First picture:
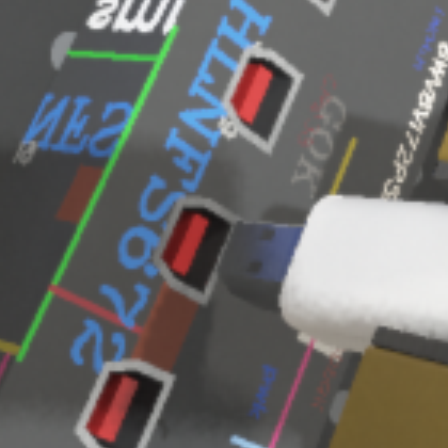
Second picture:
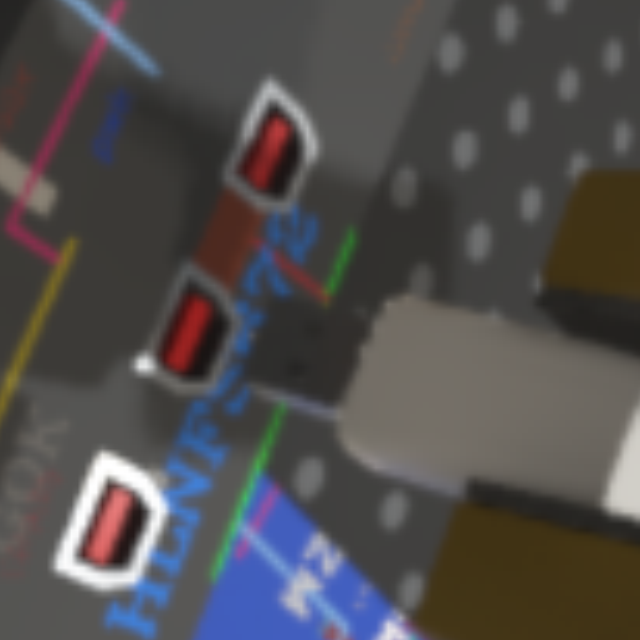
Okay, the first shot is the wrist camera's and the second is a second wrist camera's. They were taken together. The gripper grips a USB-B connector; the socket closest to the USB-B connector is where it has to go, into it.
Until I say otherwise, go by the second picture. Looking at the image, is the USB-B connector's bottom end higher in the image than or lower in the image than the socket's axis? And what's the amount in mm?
Higher, 0.4 mm
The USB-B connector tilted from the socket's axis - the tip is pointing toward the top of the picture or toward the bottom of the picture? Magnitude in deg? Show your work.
Tip at (274, 350)
30 mm back along its center line: (581, 438)
If it were straight, that would be at (571, 417)
The difference has a component of 18.4 px toward the bottom of the picture
At about 13.43 px/mm, that's 18.4 / 13.43 = 1.4 mm
Its back end leans asin(1.4 / 30) = 3° that way, so its tip points toward the top of the picture
Final answer: Up, 3 deg
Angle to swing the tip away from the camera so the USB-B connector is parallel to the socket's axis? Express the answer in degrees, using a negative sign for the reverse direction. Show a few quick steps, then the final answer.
If it were straight, the USB-B connector would be seen about 48° from end-on
It's seen about 53° from end-on
Its back end leans 53 - 48 = 5° further from the camera, so its tip points nearer to the camera
Final answer: 5
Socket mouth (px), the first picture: (195, 245)
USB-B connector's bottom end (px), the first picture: (249, 259)
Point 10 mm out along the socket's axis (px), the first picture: (260, 258)
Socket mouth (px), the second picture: (195, 335)
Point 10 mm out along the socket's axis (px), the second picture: (276, 355)
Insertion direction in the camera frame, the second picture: [-0.85, -0.12, 0.52]
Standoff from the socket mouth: 9.1 mm
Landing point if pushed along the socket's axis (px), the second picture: (201, 333)
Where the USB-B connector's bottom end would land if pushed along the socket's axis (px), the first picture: (189, 247)
